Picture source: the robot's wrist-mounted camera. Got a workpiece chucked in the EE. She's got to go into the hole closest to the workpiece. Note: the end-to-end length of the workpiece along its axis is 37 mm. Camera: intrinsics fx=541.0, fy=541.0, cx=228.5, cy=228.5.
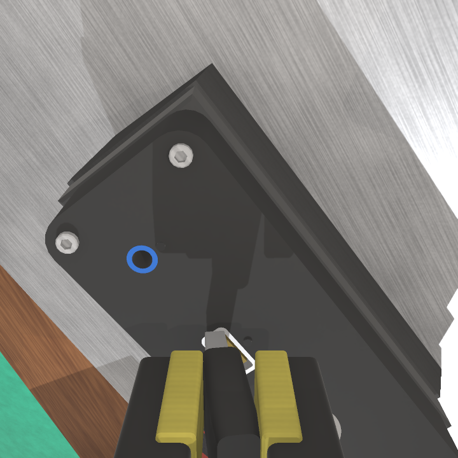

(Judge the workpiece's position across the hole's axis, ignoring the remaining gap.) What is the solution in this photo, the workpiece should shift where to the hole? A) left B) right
B
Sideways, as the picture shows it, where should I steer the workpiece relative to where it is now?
Further right
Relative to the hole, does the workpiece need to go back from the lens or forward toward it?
Back from the lens, 2 mm.
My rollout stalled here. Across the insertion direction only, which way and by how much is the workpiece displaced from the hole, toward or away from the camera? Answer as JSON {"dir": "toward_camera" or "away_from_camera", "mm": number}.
{"dir": "toward_camera", "mm": 2}
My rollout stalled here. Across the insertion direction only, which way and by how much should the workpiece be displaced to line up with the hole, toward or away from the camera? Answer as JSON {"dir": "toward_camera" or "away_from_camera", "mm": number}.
{"dir": "away_from_camera", "mm": 2}
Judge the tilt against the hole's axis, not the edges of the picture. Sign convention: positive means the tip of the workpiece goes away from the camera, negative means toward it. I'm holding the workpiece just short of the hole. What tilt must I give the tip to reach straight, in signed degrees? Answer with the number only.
-4
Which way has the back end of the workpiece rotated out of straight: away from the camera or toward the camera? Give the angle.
Toward the camera, 4°
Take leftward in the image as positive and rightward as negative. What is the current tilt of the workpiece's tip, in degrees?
7°
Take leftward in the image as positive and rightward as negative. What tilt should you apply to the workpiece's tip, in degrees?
-7°
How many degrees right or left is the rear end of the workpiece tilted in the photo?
7° right.
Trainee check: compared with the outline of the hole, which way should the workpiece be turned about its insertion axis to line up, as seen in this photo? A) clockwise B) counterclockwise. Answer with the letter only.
B
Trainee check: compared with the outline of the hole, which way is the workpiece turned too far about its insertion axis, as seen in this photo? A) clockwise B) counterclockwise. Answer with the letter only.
A
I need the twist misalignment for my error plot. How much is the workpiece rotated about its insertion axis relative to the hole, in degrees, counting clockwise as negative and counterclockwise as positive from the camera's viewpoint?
-37°
